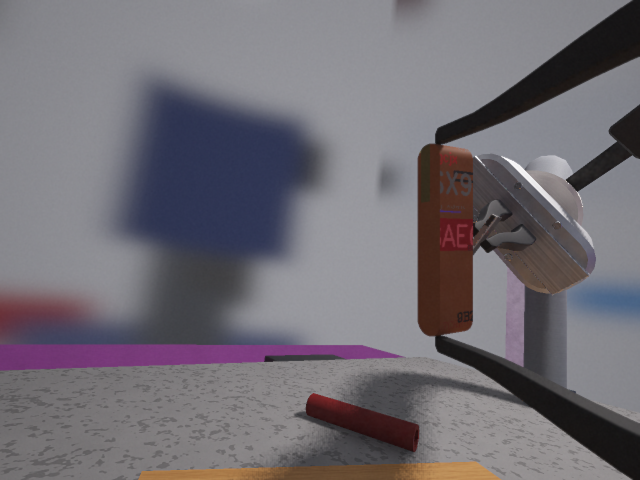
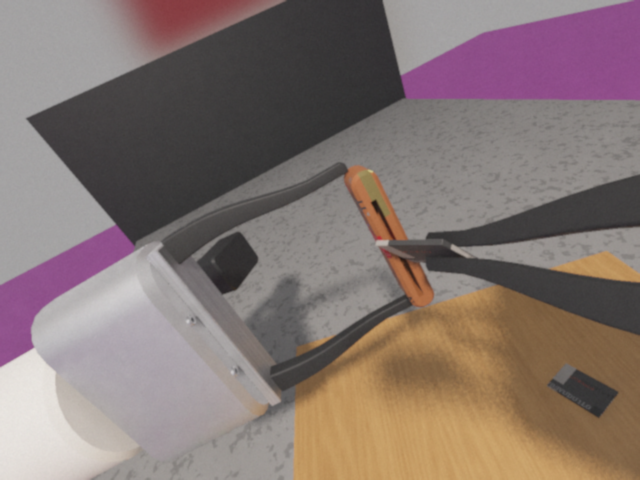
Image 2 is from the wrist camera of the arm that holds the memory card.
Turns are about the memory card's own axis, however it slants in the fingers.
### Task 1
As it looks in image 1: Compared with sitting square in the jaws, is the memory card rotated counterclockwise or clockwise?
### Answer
Counterclockwise
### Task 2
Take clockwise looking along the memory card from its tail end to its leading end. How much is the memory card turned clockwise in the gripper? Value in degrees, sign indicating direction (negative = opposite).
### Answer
17.3
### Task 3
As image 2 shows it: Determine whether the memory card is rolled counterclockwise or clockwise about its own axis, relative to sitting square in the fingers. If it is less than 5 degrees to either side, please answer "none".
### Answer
Clockwise
